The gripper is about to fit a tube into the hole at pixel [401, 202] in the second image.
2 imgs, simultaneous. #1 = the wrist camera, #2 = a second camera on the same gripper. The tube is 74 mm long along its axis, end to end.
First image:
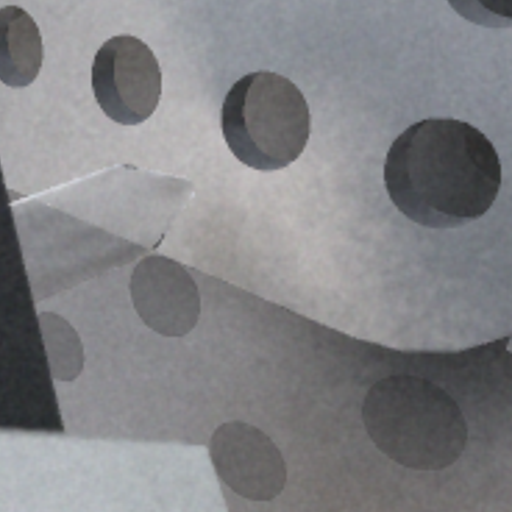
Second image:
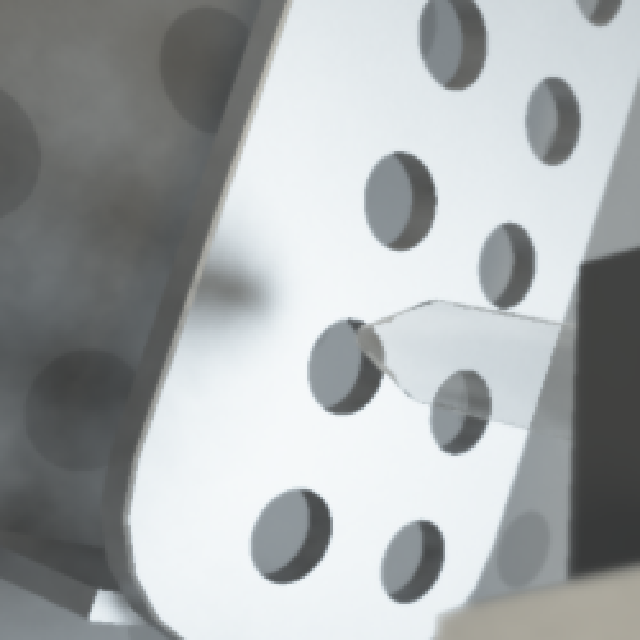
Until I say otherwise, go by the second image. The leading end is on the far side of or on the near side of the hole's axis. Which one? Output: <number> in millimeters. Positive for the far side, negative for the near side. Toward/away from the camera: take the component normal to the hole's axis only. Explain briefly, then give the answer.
The second image: leading end at [365, 337], hole at [401, 202]
The first image: leading end at [184, 188], hole at [125, 80]
Let g be the gap along the axis, d the offset away from the second image's camera, and s the offset downward in the second image
s ≈ 14.6 mm
In the second image it looks -2.5 mm out along the axis: 0.69 g + 0.72 d - 0.06 s = -2.5
In the first image it looks 13.2 mm across the axis (down is positive): -0.97 d + 0.24 s = 13.2
Solving: g = 8.1 mm, d = -10.0 mm
Answer: -10.0
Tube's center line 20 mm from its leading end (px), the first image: [55, 240]
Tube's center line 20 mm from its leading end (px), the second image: [516, 370]
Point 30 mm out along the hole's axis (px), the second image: [618, 232]
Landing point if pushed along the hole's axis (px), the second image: [311, 325]
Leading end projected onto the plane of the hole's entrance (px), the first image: [232, 169]
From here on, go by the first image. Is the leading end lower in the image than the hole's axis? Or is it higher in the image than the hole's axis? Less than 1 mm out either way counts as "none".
Lower
